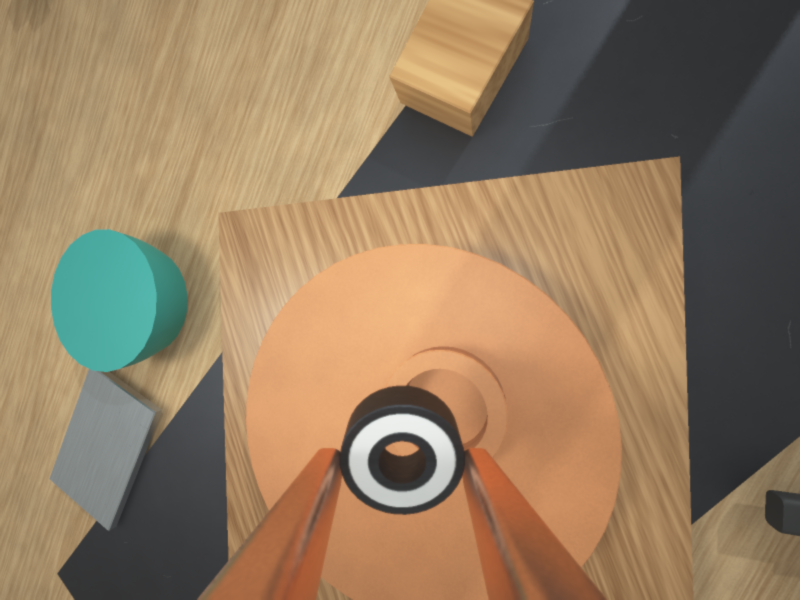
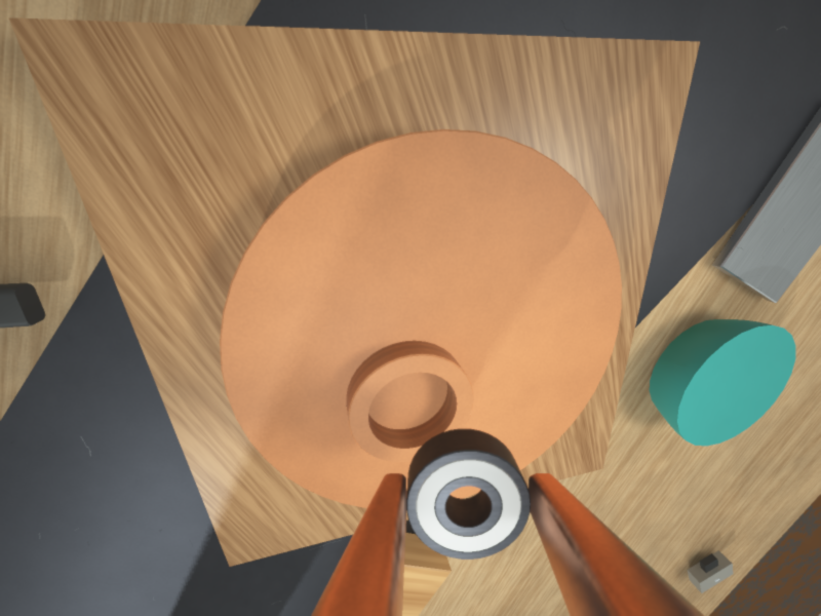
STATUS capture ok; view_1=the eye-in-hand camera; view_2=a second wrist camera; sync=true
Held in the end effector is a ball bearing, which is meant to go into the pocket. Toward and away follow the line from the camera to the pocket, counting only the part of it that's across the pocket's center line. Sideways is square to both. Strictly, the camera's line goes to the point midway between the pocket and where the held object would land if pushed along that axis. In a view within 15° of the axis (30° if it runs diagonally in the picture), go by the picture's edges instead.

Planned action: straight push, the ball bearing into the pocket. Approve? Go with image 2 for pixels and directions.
No. Swing the ball bearing's tail end 10 degrees right and 16 degrees away from the camera, pivoting on its leading end. Move the ball bearing 5.5 mm left and 4.0 mm towards the camera. Then guide it straight in.
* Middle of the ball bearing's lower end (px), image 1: (402, 437)
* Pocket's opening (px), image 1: (441, 413)
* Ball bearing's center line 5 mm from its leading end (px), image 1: (402, 449)
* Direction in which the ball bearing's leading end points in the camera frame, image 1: [0.00, -0.22, 0.98]
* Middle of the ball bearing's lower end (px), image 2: (463, 479)
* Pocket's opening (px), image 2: (413, 412)
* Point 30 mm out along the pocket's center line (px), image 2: (442, 487)
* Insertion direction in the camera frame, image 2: [-0.24, -0.37, 0.90]
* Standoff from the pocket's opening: 27.5 mm
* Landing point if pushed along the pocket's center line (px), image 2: (432, 414)
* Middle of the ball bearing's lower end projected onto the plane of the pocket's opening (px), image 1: (422, 405)
